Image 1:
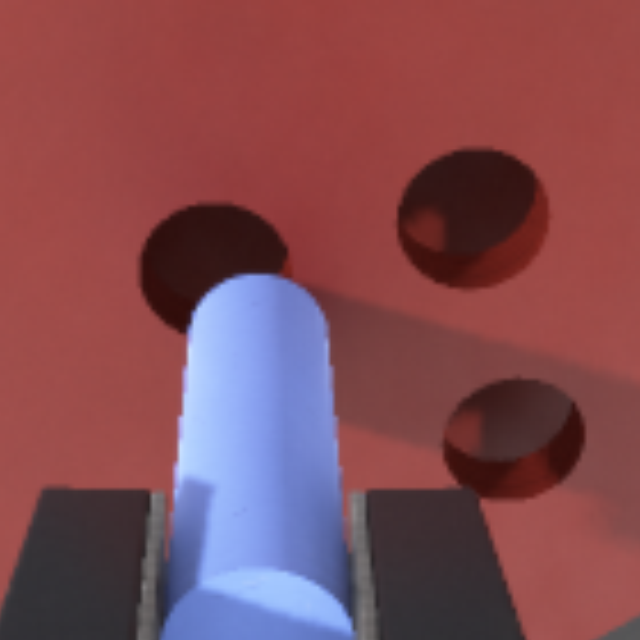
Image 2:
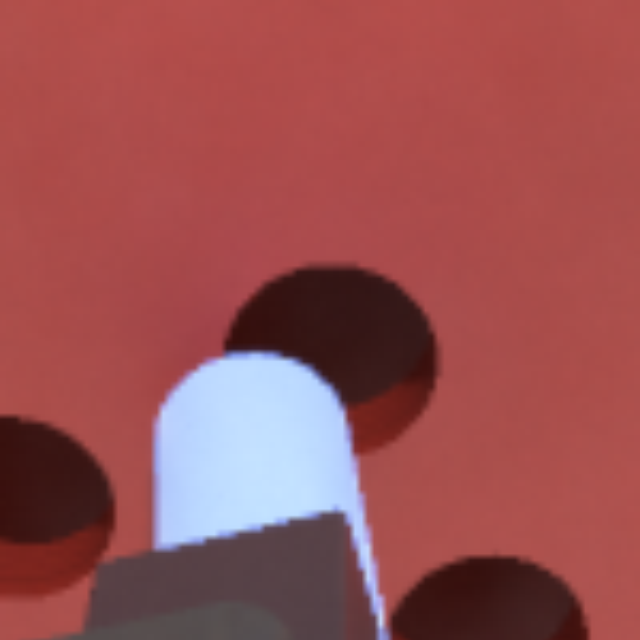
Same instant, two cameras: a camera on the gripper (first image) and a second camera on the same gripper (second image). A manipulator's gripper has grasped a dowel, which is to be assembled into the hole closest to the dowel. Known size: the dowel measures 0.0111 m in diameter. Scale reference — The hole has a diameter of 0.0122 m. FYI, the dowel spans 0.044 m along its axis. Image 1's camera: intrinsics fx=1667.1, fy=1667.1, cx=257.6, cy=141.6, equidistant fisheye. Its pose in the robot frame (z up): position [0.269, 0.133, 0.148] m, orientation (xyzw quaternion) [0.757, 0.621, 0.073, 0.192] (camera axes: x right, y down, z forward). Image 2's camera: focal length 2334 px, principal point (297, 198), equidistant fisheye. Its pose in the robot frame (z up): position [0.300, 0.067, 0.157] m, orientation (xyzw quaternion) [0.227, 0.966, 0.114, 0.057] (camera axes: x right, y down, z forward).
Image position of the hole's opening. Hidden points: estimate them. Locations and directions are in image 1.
(215, 273)

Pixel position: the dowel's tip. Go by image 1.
(258, 337)

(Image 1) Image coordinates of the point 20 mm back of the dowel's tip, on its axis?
(258, 454)

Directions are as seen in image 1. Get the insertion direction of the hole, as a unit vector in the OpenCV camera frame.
[0.00, -0.36, 0.93]

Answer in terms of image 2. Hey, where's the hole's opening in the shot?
(330, 363)

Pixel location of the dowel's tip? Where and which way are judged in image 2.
(251, 442)

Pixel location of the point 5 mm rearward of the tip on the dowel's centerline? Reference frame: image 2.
(255, 481)

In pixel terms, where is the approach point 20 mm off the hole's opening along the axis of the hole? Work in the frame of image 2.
(336, 537)

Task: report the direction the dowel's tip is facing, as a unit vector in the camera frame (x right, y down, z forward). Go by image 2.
[-0.06, -0.34, 0.94]

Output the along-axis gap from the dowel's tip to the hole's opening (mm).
0.5

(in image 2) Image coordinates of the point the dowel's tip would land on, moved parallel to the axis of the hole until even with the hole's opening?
(252, 438)

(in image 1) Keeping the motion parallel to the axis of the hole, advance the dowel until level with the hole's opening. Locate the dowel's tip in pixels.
(258, 334)

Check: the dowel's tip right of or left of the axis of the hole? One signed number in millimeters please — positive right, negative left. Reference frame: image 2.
-4.4

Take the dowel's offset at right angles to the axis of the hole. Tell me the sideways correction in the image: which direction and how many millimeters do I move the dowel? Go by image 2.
Right, 4.4 mm

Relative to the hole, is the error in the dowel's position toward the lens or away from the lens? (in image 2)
Away from the lens

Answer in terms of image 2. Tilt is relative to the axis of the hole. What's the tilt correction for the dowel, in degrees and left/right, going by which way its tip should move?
3.5° right

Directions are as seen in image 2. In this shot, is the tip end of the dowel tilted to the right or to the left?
It's tilted to the left.

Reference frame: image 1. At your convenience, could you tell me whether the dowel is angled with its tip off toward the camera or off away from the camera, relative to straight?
Away

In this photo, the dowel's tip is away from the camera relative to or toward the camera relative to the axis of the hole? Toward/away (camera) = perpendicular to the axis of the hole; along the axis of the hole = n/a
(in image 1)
Away

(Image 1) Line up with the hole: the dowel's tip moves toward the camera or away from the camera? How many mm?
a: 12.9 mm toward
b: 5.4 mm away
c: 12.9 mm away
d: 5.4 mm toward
d

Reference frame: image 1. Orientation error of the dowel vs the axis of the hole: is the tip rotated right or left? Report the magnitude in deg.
0.2 deg right
